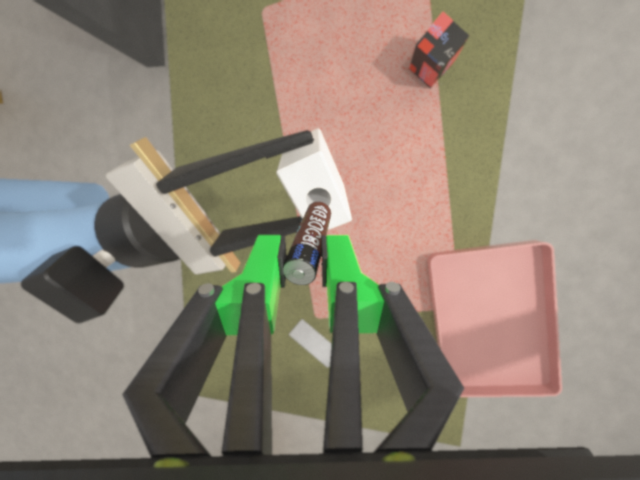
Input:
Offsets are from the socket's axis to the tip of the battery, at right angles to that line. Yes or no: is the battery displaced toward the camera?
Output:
Yes
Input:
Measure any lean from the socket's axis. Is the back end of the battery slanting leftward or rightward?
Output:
It slants leftward.
